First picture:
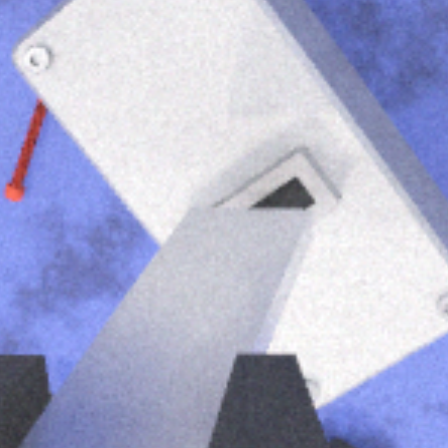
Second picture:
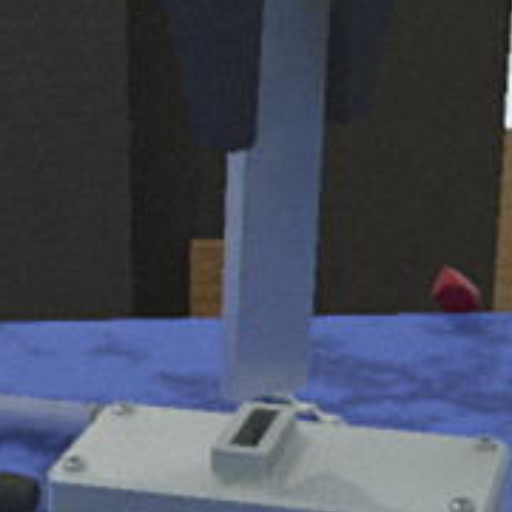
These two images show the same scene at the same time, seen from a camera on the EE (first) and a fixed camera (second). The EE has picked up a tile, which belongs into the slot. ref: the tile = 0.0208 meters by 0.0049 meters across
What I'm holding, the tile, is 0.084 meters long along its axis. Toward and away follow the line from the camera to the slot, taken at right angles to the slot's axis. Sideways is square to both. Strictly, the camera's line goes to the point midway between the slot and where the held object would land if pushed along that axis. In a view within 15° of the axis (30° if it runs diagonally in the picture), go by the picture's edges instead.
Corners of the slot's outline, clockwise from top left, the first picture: [198, 242], [296, 175], [316, 202], [218, 268]
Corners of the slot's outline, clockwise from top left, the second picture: [253, 407], [280, 410], [256, 447], [228, 444]

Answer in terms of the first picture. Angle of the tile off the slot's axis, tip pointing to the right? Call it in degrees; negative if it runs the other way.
3.2

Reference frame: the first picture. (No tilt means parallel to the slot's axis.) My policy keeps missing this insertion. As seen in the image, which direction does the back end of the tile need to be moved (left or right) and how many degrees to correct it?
Right, 3.2 degrees
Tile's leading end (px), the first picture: [251, 221]
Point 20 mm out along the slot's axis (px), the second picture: [255, 338]
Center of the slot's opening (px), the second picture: [255, 427]
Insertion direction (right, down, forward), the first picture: [0.04, -0.46, 0.89]

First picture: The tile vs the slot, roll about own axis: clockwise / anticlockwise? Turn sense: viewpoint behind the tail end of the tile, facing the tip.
Clockwise

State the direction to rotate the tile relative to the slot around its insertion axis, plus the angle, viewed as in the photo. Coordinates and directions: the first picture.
counterclockwise, 34.7°
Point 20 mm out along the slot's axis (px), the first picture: [239, 265]
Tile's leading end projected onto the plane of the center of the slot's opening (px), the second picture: [263, 432]

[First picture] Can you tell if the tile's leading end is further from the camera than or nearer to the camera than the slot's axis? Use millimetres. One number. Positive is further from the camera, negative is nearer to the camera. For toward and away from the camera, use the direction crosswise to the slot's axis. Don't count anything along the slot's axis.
-3

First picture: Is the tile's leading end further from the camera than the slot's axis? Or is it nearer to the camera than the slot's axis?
Nearer
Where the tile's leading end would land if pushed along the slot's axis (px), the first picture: [259, 204]
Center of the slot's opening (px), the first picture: [256, 222]
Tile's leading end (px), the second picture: [264, 392]
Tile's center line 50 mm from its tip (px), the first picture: [166, 372]

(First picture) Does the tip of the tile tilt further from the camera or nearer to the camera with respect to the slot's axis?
Nearer
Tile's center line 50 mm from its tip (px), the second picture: [275, 153]
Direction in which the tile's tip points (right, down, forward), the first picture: [0.11, -0.49, 0.86]

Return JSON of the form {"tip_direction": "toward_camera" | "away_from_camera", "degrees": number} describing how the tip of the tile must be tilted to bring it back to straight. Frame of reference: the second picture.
{"tip_direction": "away_from_camera", "degrees": 4.6}

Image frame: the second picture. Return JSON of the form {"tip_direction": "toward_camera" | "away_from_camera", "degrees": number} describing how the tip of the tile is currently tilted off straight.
{"tip_direction": "toward_camera", "degrees": 4.6}
